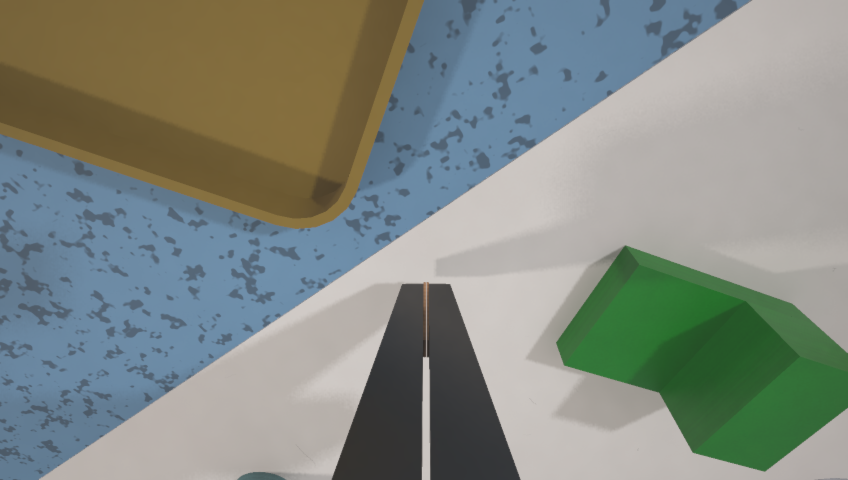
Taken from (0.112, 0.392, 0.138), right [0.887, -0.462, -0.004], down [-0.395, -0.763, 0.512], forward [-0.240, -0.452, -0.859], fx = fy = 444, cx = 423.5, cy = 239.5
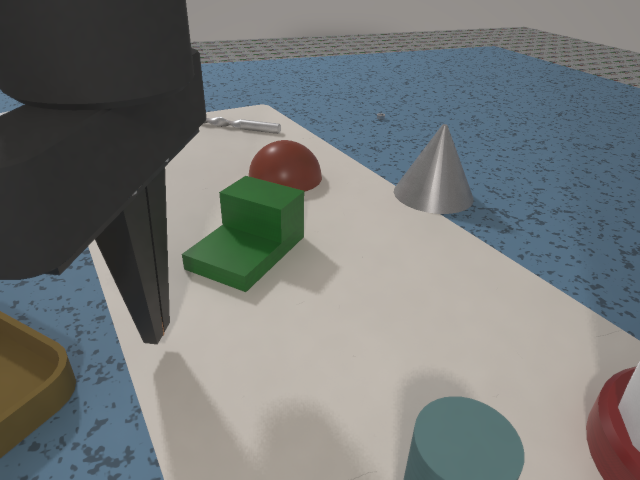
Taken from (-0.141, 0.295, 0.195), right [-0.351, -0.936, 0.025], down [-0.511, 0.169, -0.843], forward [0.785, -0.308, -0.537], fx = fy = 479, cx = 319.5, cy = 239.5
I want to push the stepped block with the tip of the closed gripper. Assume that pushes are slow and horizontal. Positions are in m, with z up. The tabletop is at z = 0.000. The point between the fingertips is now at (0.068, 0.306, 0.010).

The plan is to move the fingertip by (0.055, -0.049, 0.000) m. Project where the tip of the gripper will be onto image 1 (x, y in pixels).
(612, 328)

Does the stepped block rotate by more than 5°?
No

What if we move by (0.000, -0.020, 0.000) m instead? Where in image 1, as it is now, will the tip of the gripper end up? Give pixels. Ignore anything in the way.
(450, 328)

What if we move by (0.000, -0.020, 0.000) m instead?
(450, 328)

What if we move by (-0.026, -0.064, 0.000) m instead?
(439, 415)

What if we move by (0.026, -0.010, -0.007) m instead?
(502, 272)
